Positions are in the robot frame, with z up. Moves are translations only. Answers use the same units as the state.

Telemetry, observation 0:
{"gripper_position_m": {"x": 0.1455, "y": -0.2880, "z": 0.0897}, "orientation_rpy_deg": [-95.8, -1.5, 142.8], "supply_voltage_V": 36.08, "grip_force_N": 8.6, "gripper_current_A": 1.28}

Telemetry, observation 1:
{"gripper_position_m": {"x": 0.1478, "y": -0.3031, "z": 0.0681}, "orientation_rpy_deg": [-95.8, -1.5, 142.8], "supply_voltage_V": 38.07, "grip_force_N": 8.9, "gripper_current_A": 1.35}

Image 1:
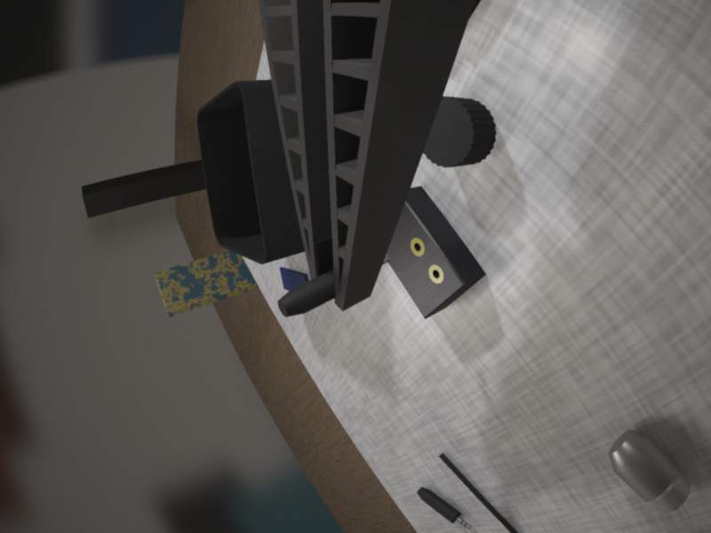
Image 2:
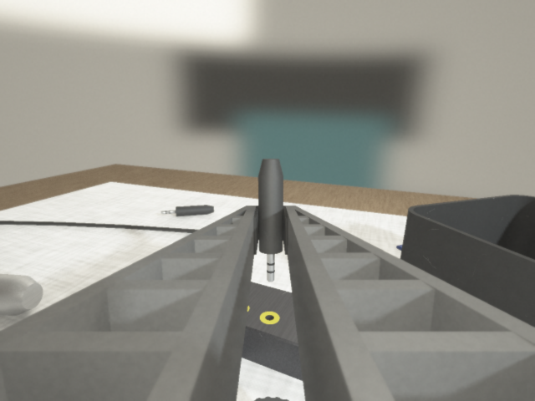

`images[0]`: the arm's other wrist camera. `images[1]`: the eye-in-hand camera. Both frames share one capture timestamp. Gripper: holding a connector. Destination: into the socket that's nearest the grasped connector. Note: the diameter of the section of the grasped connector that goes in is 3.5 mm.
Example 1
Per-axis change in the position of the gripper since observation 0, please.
{"x": 0.0023, "y": -0.0151, "z": -0.0216}
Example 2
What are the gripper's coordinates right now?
{"x": 0.1478, "y": -0.3031, "z": 0.0681}
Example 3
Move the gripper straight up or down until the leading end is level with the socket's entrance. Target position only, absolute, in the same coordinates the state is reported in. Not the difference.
{"x": 0.1478, "y": -0.3031, "z": 0.0493}
